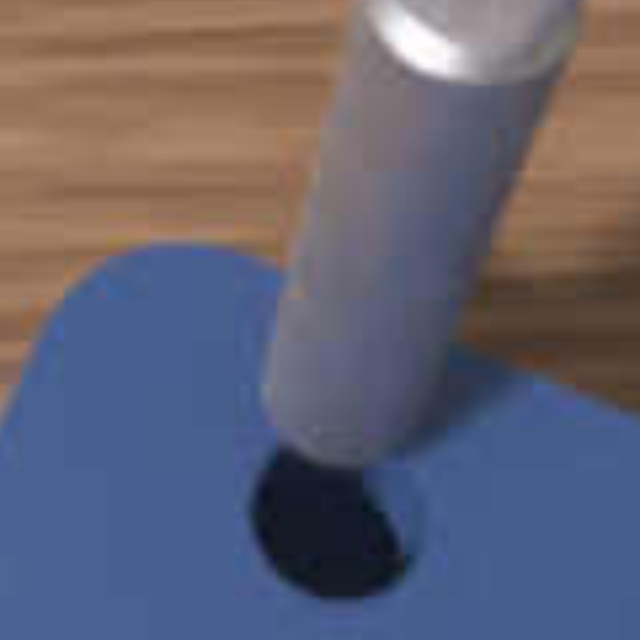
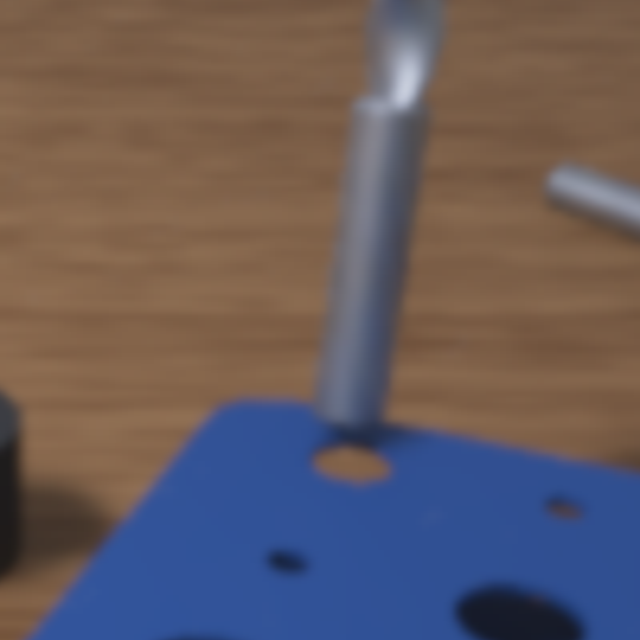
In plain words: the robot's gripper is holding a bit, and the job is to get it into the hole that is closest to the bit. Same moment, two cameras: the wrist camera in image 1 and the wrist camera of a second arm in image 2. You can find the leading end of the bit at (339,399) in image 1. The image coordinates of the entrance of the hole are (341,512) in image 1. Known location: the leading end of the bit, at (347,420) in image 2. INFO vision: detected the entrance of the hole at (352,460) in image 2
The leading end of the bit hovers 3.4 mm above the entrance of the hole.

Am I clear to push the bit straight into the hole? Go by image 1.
Not yet. Swing the bit's back end 2.8° left and 10.5° toward the bottom of the picture, pivoting on its leading end. Move the bit 8.3 mm toward the bottom of the picture. Then guide it straight in.
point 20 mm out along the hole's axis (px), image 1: (371,451)
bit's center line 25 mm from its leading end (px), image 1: (390,243)
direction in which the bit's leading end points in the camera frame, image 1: [-0.05, 0.51, 0.86]
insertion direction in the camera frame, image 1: [0.00, 0.35, 0.94]
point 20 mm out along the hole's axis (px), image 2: (367,357)
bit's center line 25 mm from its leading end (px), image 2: (367,282)
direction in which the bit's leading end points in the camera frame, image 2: [-0.05, 0.92, 0.39]
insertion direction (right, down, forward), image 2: [0.01, 0.83, 0.55]
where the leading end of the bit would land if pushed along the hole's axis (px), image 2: (344,437)
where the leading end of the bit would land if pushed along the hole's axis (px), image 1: (335,410)
